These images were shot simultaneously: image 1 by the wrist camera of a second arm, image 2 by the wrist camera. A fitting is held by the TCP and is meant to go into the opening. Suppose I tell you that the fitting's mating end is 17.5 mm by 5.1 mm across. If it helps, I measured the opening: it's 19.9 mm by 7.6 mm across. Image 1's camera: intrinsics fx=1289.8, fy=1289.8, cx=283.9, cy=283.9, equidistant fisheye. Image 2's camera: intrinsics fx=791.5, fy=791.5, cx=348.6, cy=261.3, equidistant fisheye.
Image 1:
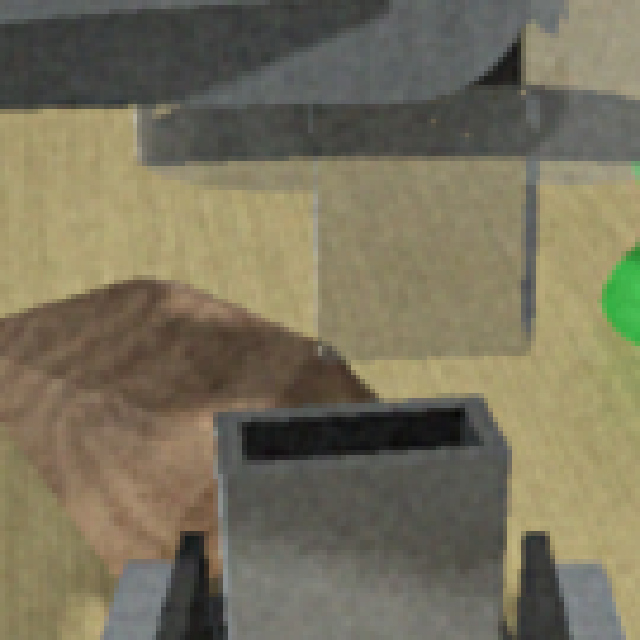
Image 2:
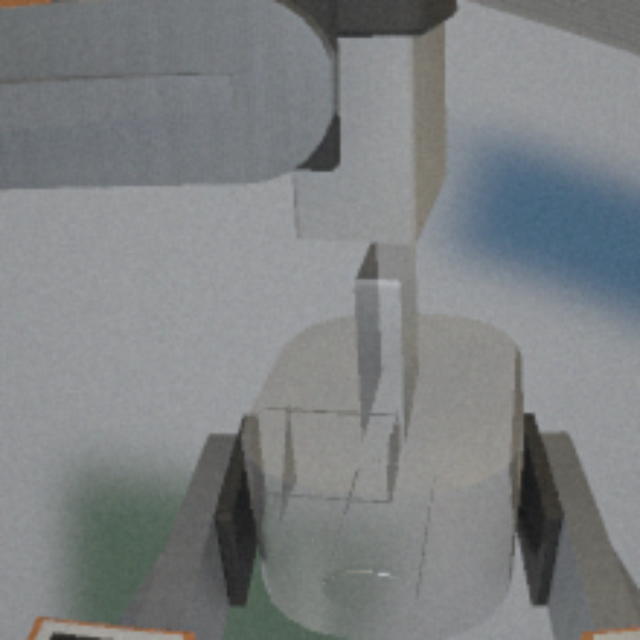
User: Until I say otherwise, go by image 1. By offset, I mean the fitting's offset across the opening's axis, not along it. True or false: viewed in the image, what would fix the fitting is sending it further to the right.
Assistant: False
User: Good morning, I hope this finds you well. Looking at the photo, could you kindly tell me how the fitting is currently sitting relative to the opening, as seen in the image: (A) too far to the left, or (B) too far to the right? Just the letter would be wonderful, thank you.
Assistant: B
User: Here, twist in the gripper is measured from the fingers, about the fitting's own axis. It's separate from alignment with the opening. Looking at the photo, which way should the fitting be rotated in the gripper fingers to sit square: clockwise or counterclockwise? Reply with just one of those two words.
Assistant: clockwise
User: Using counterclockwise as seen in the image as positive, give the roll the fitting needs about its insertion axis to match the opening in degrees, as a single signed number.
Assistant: 4
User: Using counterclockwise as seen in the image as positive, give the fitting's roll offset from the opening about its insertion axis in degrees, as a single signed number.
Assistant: -4
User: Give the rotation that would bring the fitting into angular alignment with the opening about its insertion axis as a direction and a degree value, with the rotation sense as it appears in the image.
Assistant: anticlockwise 4 deg
